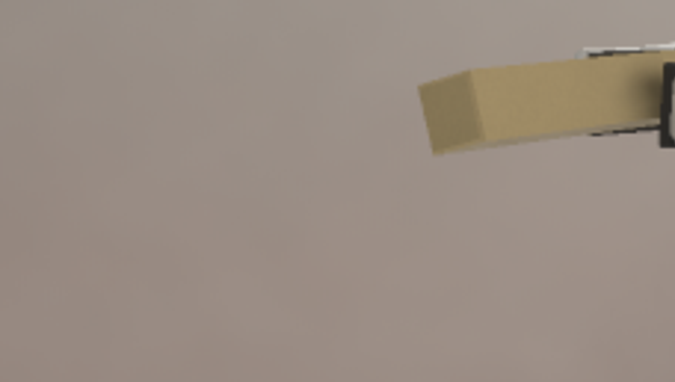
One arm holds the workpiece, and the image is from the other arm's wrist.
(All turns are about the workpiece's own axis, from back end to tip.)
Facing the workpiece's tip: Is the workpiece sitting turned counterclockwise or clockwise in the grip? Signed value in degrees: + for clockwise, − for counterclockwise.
-19.3
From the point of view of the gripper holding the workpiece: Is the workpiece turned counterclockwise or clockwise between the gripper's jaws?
clockwise
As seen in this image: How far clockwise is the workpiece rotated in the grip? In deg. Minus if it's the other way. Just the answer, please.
-19.3
